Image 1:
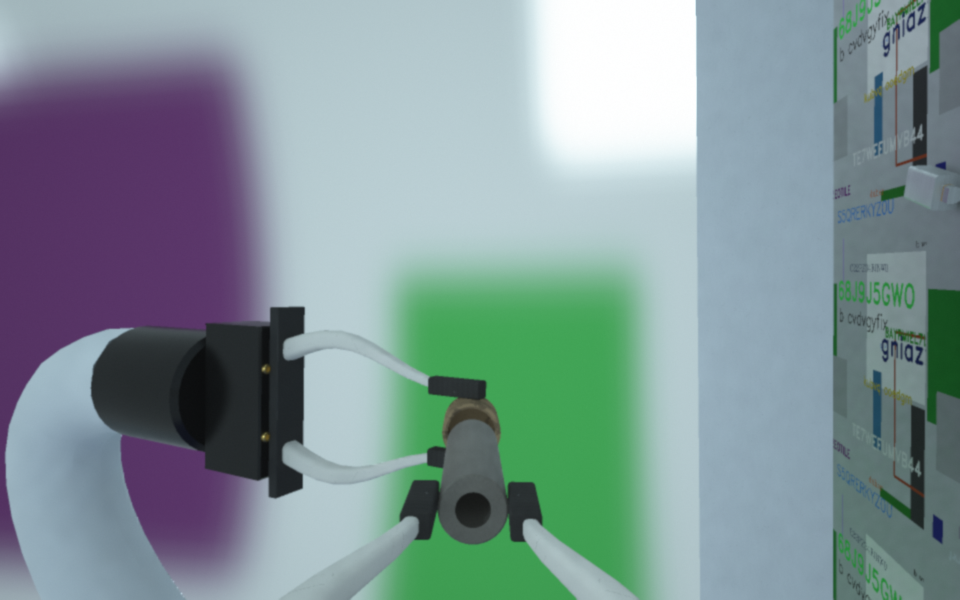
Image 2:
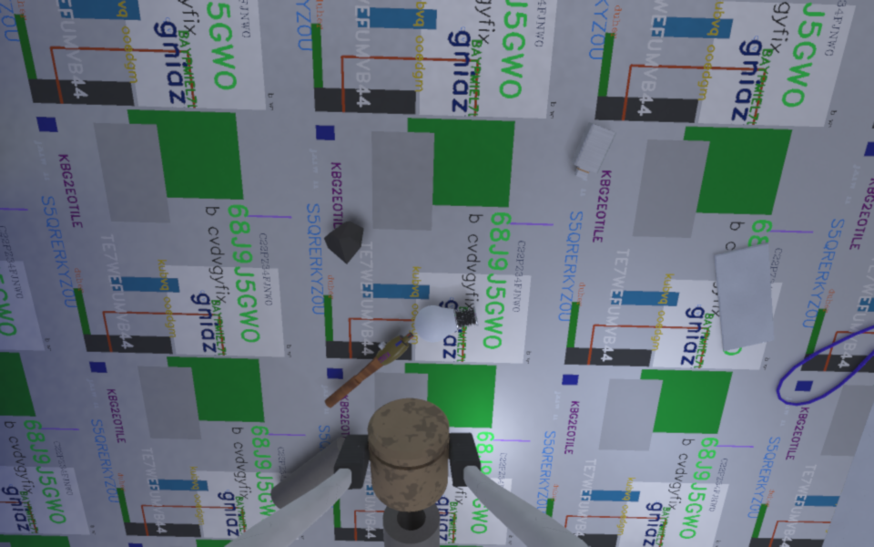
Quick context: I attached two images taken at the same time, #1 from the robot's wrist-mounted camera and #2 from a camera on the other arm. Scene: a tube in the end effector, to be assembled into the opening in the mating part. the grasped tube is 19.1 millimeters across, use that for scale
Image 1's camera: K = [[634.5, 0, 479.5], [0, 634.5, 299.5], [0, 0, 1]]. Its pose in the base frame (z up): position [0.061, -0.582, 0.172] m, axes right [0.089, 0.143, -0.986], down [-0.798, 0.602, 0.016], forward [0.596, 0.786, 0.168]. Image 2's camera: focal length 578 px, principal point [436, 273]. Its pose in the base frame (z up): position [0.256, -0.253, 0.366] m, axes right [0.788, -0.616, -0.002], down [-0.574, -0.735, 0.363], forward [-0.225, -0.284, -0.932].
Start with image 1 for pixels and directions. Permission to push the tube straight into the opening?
Yes. It's lined up and straight, so guide it straight in.
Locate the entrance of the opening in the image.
[471, 432]
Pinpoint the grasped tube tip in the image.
[472, 444]
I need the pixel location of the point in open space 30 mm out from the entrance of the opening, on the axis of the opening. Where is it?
[471, 451]
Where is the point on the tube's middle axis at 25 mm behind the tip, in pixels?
[472, 463]
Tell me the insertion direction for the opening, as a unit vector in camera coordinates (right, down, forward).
[-0.02, -0.02, 1.00]
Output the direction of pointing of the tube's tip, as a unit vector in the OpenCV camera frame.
[-0.02, -0.02, 1.00]
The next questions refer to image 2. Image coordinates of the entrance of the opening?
[409, 478]
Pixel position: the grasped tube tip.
[411, 517]
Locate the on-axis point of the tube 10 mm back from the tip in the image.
[411, 535]
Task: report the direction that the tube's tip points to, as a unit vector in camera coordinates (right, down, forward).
[0.01, -0.85, -0.53]
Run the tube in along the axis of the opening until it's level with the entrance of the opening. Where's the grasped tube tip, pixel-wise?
[410, 477]
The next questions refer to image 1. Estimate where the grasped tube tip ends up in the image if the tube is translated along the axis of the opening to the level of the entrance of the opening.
[471, 432]
